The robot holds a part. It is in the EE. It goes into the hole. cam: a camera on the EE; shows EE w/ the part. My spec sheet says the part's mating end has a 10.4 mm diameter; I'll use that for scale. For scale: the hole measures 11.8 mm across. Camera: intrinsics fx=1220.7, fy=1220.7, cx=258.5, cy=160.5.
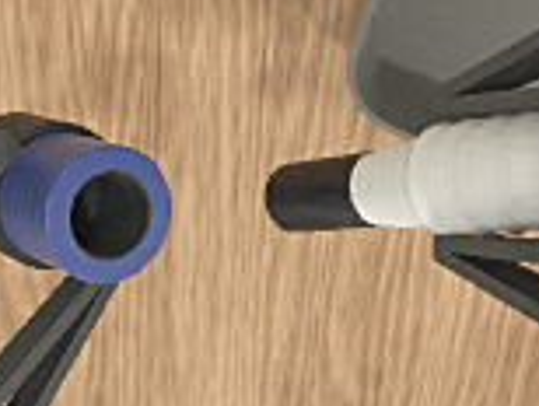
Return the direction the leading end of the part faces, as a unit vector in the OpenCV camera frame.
[-0.60, 0.09, 0.79]
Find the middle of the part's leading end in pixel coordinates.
(290, 198)
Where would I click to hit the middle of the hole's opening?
(111, 215)
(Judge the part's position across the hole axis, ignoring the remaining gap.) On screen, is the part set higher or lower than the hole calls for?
higher
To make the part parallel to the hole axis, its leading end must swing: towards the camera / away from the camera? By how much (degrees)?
away, 0.3°
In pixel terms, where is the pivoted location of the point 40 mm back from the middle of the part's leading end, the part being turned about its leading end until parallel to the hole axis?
(480, 247)
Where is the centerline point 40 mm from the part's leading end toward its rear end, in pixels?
(496, 175)
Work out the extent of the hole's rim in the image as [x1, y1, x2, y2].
[71, 172, 149, 258]
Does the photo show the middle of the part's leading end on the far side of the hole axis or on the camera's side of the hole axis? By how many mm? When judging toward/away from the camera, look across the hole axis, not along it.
far side, 27.2 mm
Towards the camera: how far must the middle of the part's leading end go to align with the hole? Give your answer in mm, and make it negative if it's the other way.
27.2
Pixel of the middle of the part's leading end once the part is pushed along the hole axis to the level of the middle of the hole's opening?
(286, 197)
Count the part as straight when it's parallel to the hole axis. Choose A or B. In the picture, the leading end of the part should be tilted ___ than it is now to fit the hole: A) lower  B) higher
B
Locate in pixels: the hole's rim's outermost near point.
(73, 205)
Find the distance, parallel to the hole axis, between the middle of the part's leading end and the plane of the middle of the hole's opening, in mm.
1.2 mm
